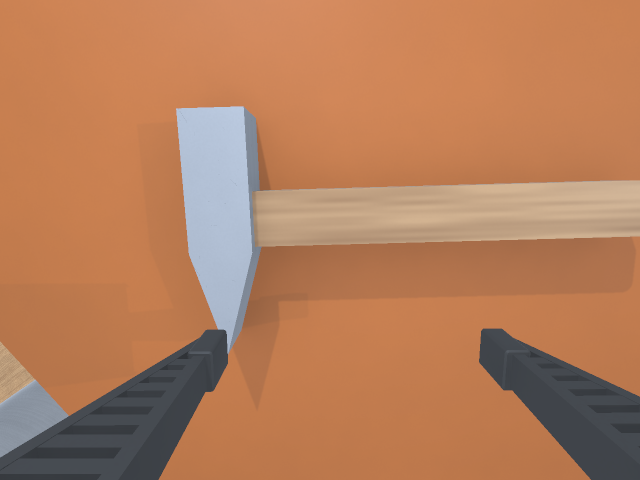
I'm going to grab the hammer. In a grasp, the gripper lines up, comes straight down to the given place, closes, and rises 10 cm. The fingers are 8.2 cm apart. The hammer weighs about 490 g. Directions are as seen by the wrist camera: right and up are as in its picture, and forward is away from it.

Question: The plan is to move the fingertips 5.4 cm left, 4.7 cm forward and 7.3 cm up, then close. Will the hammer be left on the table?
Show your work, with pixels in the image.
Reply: Open fingertips: [136, 157] and [316, 155]
Their height above the table: 0.5 cm
Way in: clear.
The fingers overlap it by 2.1 cm from their tips.
Width at the pads: 2.6 cm
Once gripped, the pads press on it head-on.
Weight: about 490 g
Center of mass: [247, 210], 2.6 cm horizontally from the middle of where it's gripped
The pads can hold that.
Answer: No
